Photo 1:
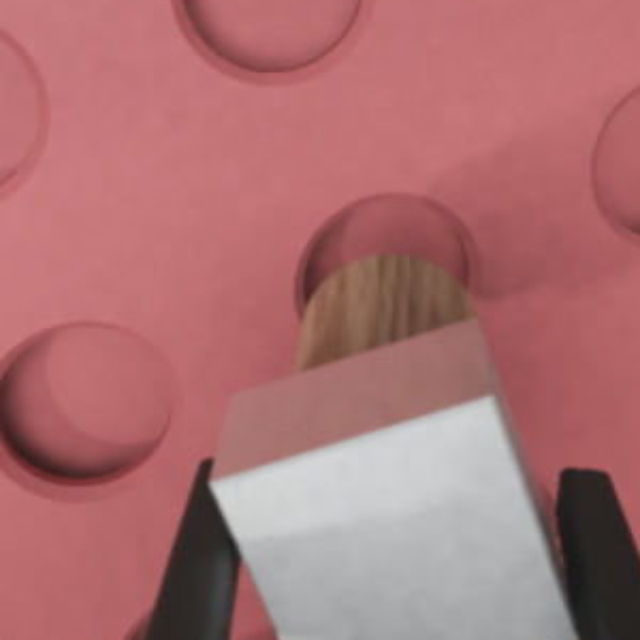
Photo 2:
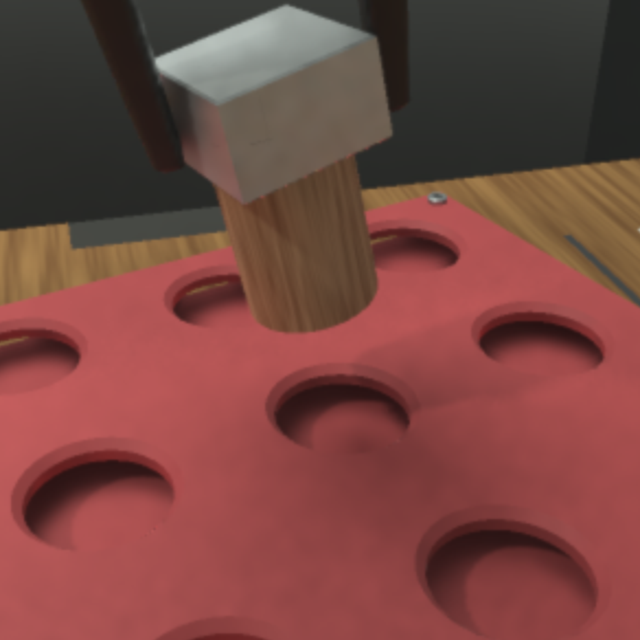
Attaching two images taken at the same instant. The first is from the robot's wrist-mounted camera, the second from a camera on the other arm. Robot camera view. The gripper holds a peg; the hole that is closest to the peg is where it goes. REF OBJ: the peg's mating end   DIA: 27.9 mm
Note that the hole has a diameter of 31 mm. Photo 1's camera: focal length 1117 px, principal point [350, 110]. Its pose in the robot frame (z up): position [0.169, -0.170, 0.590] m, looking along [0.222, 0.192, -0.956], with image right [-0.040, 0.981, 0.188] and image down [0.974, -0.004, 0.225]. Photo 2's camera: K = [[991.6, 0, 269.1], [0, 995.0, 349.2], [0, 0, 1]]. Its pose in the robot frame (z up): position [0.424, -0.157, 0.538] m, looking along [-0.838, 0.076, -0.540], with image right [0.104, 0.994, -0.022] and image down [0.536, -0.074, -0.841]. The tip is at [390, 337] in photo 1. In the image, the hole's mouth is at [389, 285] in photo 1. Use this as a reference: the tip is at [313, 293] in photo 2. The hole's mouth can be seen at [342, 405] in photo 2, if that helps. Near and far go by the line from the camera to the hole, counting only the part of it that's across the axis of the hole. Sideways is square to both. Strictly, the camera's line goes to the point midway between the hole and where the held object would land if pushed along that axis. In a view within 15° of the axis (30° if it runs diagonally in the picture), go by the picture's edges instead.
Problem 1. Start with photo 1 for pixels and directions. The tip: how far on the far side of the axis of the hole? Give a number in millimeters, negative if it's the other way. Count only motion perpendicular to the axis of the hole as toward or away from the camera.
-5.5

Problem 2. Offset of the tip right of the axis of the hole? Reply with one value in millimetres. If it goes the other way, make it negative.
-4.1

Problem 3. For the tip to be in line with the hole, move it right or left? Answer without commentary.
Right
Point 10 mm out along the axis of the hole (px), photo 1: [402, 306]
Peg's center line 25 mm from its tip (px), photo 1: [393, 423]
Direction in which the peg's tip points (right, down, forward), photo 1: [0.02, -0.26, 0.97]
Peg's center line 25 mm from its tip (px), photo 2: [288, 190]
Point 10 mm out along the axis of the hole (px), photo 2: [343, 368]
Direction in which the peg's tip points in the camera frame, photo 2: [0.22, 0.79, 0.58]
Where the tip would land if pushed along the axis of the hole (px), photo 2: [313, 400]
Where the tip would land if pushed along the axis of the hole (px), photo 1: [356, 272]
